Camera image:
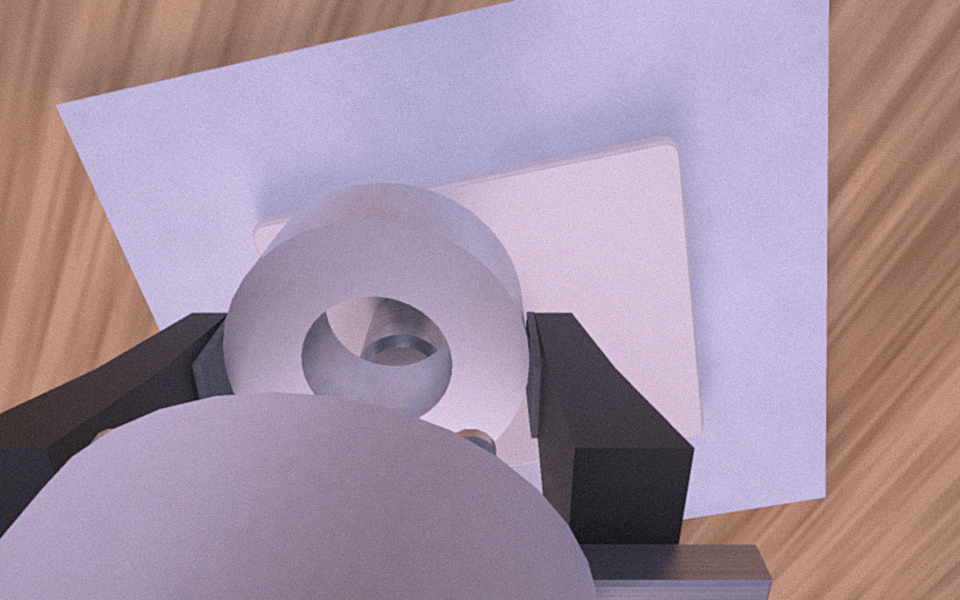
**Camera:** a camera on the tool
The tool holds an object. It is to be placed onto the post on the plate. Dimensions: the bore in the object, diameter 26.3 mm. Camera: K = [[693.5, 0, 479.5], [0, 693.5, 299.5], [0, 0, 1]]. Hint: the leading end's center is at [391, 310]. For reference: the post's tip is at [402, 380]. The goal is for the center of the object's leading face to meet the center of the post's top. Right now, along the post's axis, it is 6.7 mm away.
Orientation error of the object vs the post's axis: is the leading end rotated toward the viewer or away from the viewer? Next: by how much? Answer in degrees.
0.0 degrees

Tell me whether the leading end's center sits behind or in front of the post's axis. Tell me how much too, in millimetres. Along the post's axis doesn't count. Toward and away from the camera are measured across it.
20.0 mm in front

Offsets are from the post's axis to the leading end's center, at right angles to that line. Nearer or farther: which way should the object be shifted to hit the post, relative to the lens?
Farther

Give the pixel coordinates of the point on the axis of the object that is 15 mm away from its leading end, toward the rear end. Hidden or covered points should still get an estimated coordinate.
[381, 346]

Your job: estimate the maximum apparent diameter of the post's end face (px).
76

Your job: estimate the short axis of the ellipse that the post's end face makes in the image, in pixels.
64

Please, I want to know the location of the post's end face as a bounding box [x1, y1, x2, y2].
[364, 347, 439, 411]

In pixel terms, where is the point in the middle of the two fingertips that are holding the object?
[384, 345]

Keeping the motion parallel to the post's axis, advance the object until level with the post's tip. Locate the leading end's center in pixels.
[394, 296]
